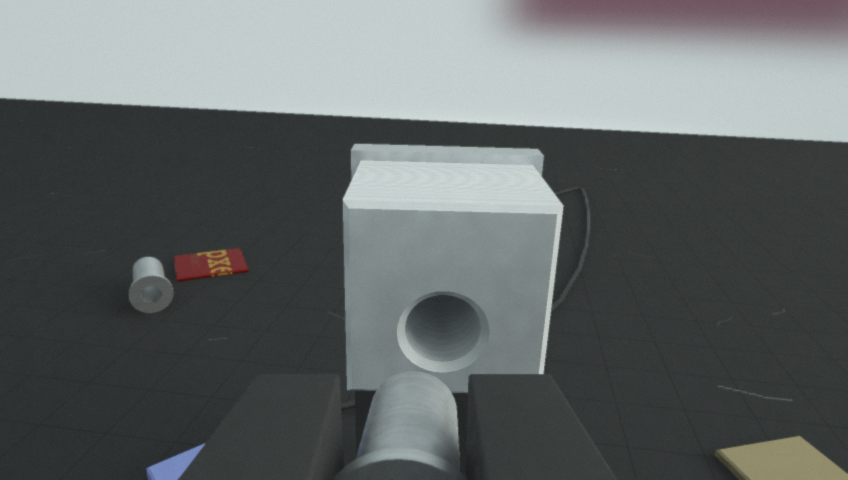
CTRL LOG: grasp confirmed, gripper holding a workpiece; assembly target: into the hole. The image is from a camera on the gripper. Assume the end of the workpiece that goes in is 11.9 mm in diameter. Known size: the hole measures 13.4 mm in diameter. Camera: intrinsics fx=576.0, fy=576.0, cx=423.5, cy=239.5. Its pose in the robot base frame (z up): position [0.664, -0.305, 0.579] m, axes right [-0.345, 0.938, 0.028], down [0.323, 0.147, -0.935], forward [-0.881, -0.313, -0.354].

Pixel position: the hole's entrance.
(443, 333)

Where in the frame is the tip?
(413, 412)

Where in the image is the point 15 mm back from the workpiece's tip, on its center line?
(407, 472)

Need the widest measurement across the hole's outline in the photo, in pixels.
77 px

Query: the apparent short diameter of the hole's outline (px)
67 px

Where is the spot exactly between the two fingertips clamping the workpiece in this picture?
(405, 462)

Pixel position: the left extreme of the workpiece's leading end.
(370, 412)

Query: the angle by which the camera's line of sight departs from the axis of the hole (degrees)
30 deg

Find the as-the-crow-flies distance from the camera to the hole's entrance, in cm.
10.2 cm

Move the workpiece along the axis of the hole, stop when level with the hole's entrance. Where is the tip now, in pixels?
(416, 331)

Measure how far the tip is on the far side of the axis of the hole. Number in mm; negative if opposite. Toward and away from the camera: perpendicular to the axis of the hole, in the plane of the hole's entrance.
-0.5

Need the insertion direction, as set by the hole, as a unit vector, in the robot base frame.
[-0.94, -0.34, 0.00]

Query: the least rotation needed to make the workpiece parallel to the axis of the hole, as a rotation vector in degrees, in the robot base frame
[-4, 11, 2]

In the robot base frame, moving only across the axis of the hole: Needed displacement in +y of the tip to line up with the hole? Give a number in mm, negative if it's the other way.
4.4

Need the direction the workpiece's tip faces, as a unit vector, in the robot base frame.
[-0.93, -0.30, -0.21]

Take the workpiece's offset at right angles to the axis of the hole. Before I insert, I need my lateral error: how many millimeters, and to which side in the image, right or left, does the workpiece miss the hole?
4.7 mm, left

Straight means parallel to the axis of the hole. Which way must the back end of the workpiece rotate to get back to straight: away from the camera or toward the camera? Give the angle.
Away from the camera, 12°

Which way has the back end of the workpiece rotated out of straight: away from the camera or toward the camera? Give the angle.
Toward the camera, 12°

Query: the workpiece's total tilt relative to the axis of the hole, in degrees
12 deg
